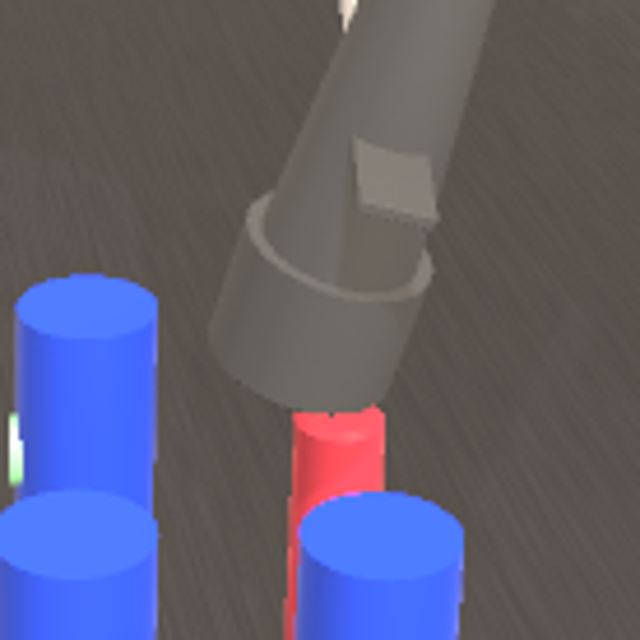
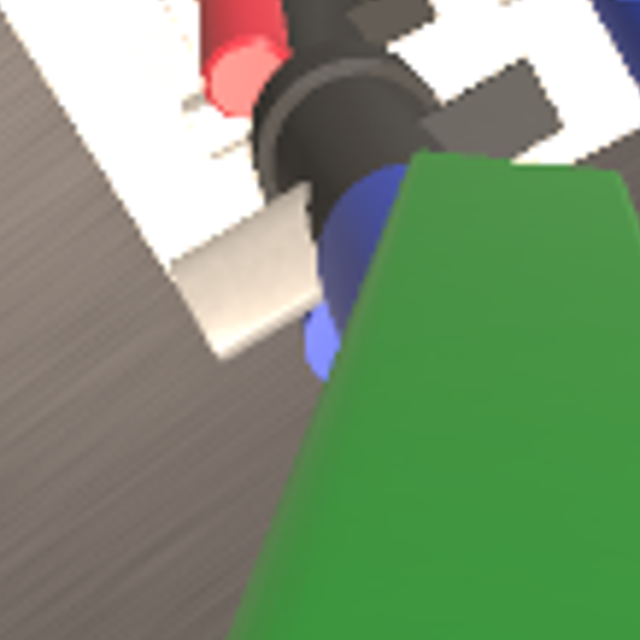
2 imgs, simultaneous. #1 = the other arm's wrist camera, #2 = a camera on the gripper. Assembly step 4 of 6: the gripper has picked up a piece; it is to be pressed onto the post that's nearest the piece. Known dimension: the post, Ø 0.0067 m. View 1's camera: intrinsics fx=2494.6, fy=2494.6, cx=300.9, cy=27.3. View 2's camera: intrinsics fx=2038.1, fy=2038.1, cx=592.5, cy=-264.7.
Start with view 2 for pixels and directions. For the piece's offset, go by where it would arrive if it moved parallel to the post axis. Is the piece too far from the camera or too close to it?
Too far from the camera, by 1.9 mm.
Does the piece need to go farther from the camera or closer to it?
Closer to the camera, by 1.9 mm.
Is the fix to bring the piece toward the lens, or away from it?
Toward the lens, 1.9 mm.
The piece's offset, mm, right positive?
6.0 mm
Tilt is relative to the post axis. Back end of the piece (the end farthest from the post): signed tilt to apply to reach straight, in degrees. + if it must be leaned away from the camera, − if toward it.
16°
